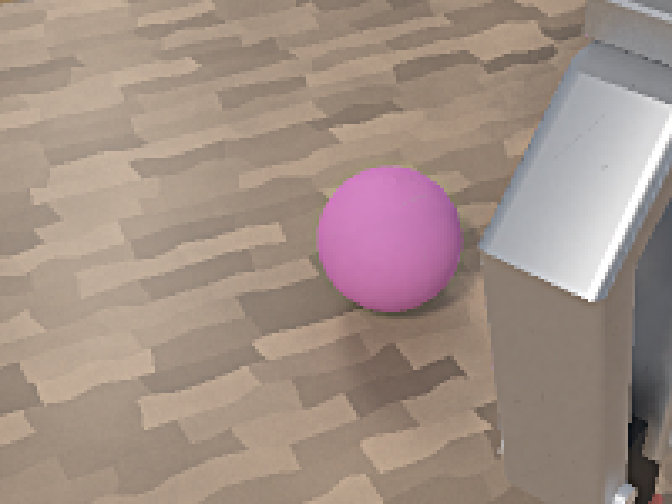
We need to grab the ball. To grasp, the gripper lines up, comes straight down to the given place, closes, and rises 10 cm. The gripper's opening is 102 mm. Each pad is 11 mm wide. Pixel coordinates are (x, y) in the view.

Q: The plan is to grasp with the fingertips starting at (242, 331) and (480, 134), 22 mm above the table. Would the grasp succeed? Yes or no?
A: Yes
